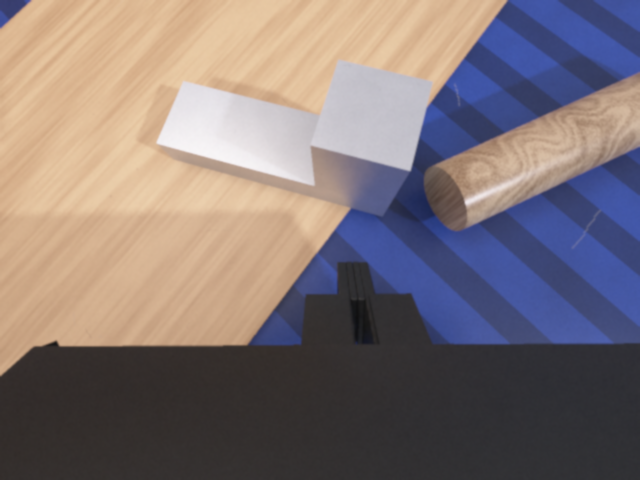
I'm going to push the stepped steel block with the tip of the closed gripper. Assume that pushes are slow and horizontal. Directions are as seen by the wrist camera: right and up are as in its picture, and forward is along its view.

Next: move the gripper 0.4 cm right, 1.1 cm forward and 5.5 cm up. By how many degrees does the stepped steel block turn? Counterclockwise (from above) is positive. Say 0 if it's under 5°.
21
